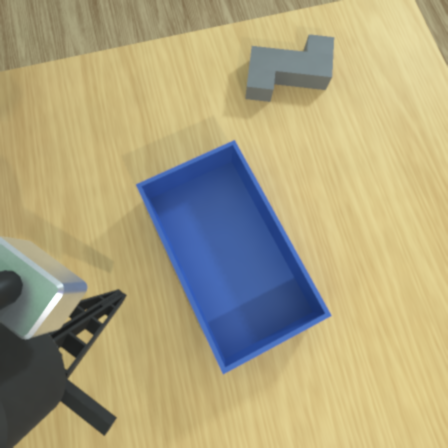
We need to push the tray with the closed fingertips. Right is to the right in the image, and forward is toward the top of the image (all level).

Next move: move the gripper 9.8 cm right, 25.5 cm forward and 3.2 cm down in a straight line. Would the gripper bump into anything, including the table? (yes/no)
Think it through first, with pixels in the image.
Path of the gripper's tip: (120, 296) to (231, 67)
Height above the table: 3.3 cm to 0.1 cm
After 6.3 cm, a finger hits the tray at (158, 230).
Answer: yes
